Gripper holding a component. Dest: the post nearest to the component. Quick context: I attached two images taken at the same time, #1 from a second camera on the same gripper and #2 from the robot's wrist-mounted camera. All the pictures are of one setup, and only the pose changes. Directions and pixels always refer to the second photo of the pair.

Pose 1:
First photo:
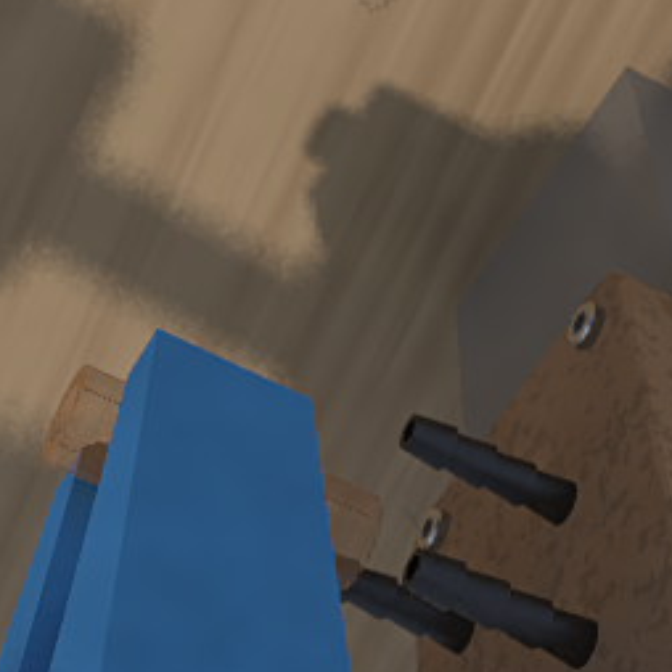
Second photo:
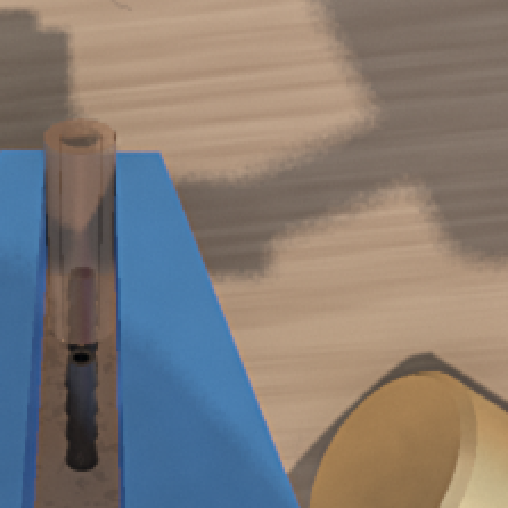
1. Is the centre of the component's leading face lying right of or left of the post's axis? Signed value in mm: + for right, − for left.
0.0

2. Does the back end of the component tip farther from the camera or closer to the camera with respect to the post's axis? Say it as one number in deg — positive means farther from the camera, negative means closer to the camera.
0

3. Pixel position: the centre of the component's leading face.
[81, 325]

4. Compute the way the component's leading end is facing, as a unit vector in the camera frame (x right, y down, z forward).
[0.01, 0.88, 0.48]

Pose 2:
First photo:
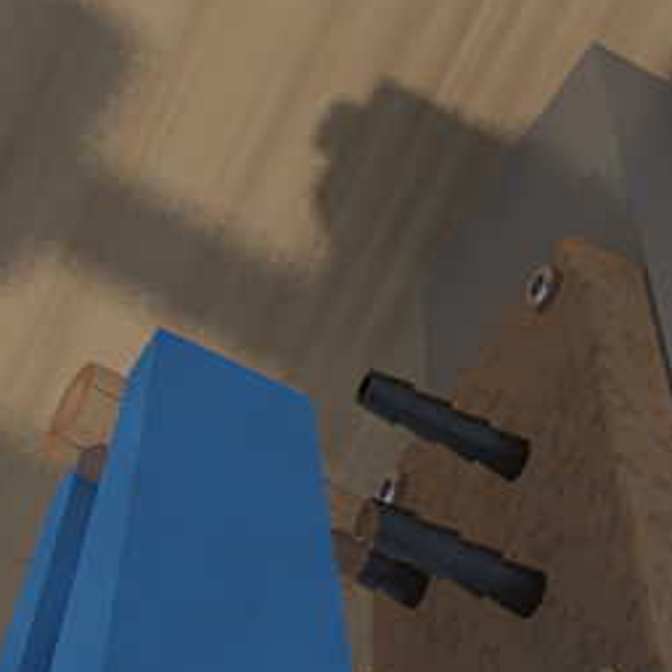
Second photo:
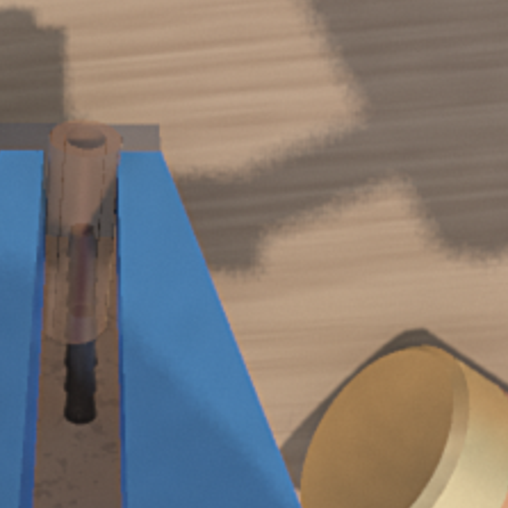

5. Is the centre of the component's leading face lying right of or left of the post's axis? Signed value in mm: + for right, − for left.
-1.0

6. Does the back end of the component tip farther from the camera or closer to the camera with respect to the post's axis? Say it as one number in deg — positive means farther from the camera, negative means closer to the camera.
-1

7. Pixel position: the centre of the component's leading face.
[72, 323]

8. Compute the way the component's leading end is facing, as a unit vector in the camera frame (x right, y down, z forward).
[-0.05, 0.86, 0.50]

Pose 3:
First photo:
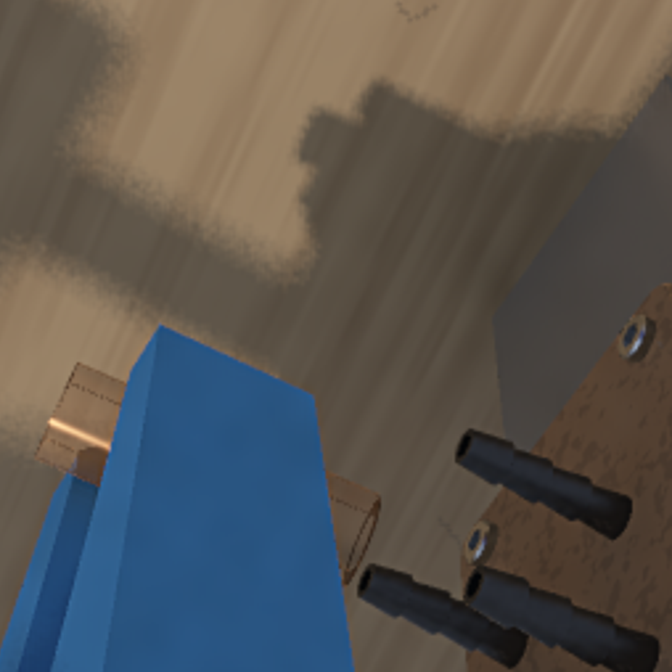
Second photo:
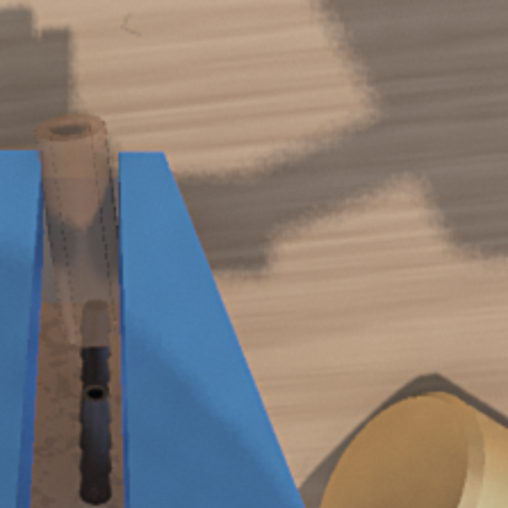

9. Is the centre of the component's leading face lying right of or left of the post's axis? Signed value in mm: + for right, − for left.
+0.1

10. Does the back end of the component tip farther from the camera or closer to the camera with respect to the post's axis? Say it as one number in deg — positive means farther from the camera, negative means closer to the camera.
+8

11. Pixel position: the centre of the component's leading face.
[96, 331]

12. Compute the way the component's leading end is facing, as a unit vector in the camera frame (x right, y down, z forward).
[0.12, 0.93, 0.35]

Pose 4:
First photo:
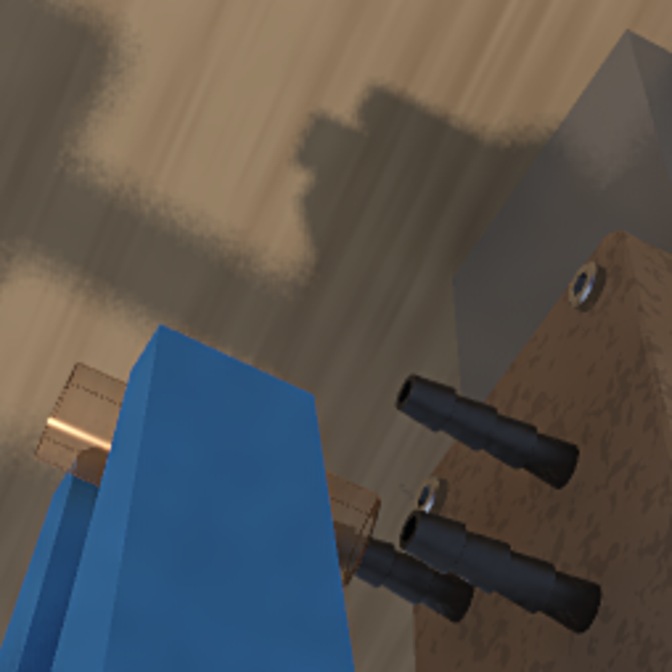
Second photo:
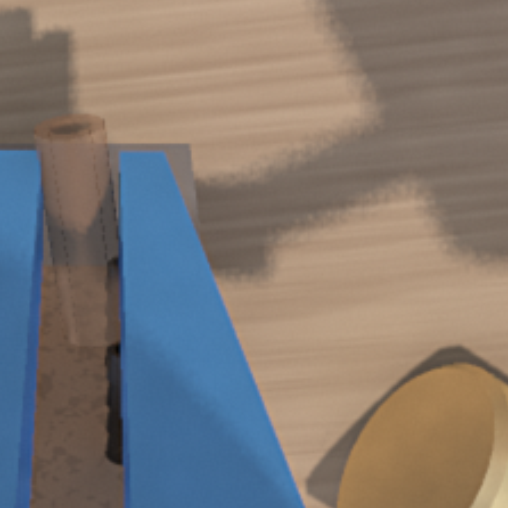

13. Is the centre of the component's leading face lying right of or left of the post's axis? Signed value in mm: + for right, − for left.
-3.1

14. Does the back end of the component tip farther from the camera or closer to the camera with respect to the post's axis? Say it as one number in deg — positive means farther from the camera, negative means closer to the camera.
+9

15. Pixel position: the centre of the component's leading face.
[96, 331]

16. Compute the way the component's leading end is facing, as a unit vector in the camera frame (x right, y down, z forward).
[0.13, 0.93, 0.34]

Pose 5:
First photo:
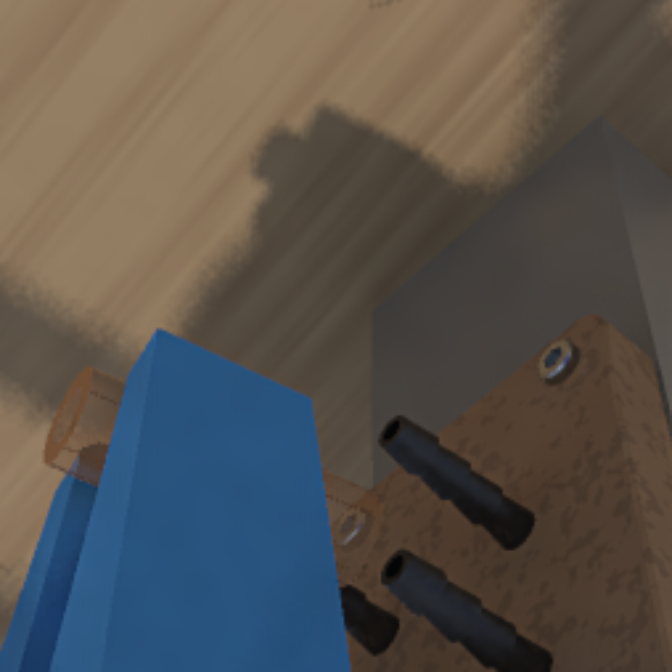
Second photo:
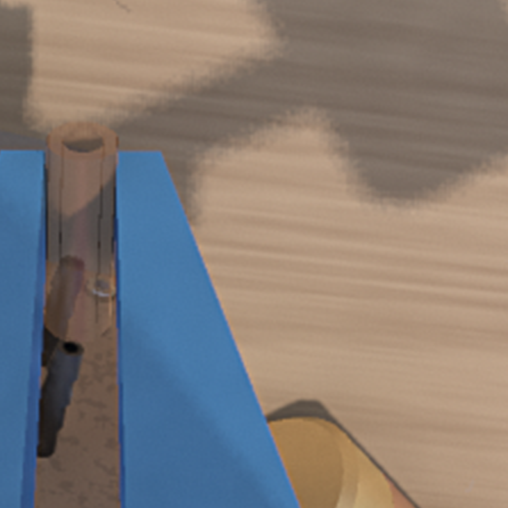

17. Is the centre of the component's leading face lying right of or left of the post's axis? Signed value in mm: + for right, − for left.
-0.2

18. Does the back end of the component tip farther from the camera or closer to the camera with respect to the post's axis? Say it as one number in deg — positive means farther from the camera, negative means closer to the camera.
-5

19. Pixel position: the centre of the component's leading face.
[77, 321]

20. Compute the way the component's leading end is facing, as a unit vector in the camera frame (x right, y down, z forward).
[-0.02, 0.85, 0.53]

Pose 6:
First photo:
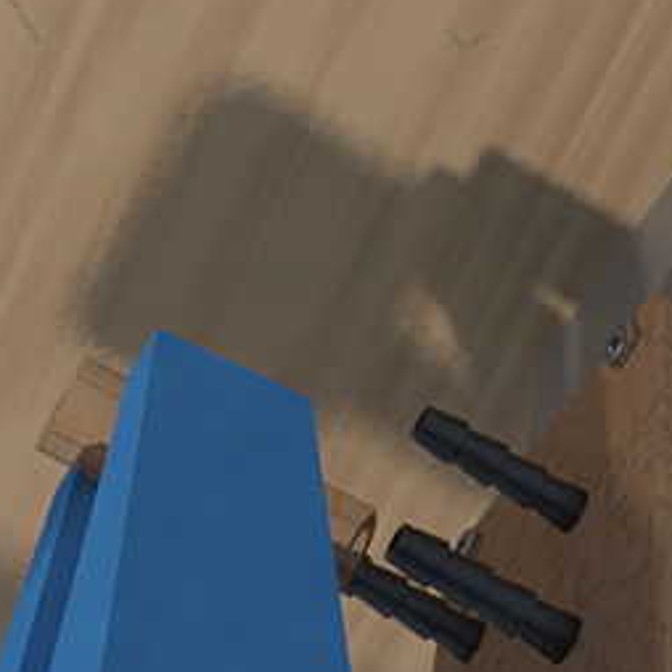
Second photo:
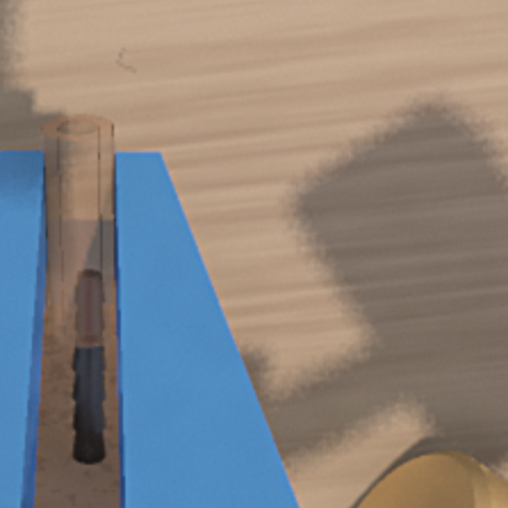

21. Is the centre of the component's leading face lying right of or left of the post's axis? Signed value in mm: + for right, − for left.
-0.7

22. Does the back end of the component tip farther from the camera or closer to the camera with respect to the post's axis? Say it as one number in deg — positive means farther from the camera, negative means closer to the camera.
-2

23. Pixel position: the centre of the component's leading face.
[83, 331]

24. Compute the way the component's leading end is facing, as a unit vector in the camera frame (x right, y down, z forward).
[0.03, 0.93, 0.36]
